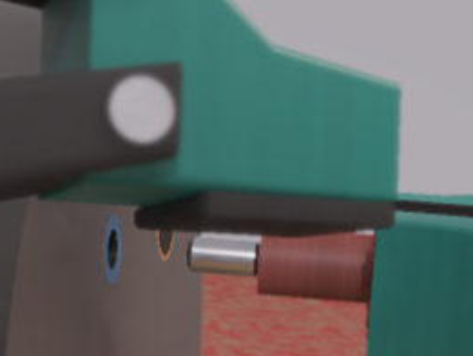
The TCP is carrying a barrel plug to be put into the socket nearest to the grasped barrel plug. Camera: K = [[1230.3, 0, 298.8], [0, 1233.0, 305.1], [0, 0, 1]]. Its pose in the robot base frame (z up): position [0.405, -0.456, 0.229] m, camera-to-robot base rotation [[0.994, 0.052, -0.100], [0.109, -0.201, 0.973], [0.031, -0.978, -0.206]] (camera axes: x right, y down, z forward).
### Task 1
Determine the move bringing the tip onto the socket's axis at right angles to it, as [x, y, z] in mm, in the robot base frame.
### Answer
[0.0, 0.2, 0.1]
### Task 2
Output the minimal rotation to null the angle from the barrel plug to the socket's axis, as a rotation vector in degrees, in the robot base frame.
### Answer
[0, -3, -3]
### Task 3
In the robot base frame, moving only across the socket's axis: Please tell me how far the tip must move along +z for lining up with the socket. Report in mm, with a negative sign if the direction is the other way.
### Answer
0
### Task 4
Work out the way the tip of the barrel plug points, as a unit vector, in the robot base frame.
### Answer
[-1.00, -0.05, 0.04]
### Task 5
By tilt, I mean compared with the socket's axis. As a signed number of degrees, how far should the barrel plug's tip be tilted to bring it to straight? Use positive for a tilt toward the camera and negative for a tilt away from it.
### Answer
-3°
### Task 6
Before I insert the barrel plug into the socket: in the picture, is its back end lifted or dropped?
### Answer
Dropped
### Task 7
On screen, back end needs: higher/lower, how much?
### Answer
Higher, 2°
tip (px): (188, 253)
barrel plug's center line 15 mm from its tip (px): (287, 262)
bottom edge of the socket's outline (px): (111, 269)
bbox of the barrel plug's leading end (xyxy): [186, 241, 190, 266]
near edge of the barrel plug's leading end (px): (186, 253)
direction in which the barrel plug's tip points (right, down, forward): [-1.00, -0.08, 0.04]
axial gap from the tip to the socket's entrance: 12 mm
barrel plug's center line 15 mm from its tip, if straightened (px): (287, 258)
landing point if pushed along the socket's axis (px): (112, 250)
